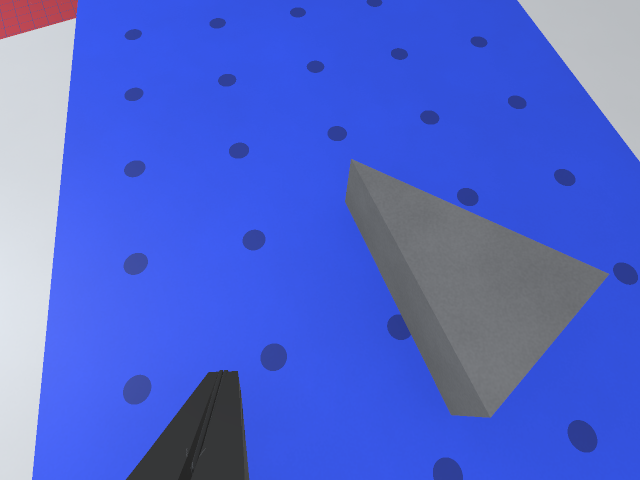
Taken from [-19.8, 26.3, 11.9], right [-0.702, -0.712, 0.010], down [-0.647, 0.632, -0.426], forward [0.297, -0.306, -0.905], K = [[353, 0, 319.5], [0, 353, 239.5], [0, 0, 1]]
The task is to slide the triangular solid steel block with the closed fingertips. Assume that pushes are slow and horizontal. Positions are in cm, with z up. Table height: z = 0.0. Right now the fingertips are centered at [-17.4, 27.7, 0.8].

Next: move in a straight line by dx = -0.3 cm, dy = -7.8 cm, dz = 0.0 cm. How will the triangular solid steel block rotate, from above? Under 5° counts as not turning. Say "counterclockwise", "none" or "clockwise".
clockwise
